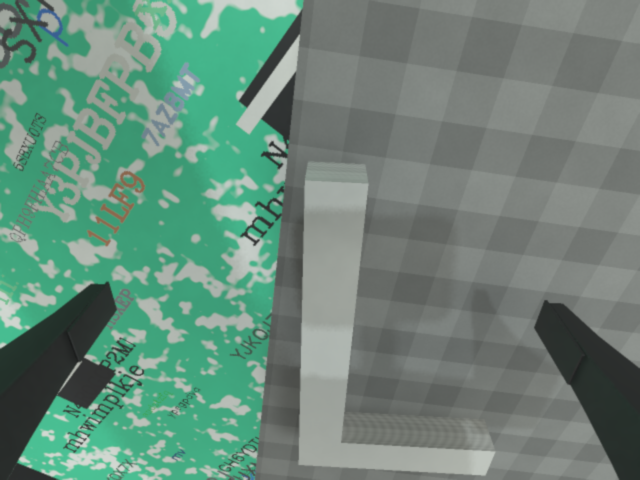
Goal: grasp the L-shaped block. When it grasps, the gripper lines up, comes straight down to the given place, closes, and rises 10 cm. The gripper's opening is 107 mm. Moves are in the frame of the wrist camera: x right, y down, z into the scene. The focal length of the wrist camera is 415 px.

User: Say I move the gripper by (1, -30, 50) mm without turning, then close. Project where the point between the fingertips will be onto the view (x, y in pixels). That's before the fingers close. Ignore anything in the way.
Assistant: (326, 202)

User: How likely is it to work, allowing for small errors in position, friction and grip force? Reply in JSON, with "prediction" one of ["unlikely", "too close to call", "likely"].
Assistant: {"prediction": "likely"}

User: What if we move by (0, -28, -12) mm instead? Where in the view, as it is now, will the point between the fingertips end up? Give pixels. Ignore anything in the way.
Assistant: (324, 186)
